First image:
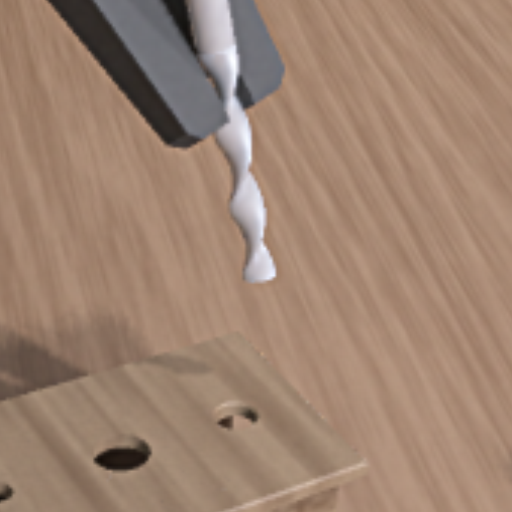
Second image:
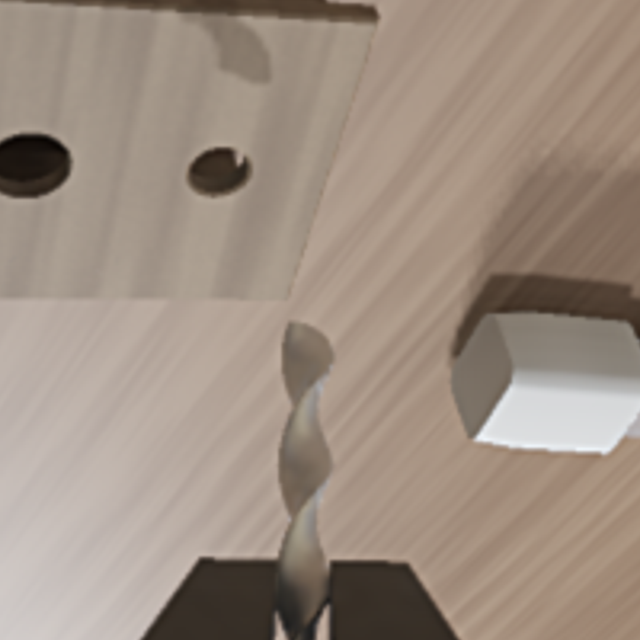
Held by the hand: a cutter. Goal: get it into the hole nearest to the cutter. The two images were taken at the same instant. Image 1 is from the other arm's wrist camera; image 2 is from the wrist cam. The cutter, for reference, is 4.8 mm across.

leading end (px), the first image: (259, 276)
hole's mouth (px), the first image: (235, 415)
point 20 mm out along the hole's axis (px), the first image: (239, 301)
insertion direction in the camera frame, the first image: [-0.07, 0.76, 0.65]
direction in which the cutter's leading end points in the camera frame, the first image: [0.10, 0.64, 0.76]
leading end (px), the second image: (308, 334)
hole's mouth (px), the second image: (219, 172)
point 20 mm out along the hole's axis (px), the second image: (261, 323)
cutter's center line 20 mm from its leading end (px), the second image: (304, 514)
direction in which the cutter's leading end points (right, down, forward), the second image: [0.00, -0.79, 0.61]
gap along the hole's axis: 22.3 mm
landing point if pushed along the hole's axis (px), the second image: (258, 165)
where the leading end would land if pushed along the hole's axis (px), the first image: (253, 404)
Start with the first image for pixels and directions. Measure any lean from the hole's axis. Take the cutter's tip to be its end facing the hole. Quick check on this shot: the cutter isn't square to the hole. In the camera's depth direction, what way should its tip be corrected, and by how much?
Toward the camera, 9.2°
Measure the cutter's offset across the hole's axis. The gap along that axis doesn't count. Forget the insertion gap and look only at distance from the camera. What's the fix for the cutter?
Move it toward the camera.
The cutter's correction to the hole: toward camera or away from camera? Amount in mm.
Toward camera, 2.9 mm.
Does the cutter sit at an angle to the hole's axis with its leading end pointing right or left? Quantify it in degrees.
right, 9.8°
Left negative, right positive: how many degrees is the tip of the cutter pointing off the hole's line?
9.8°
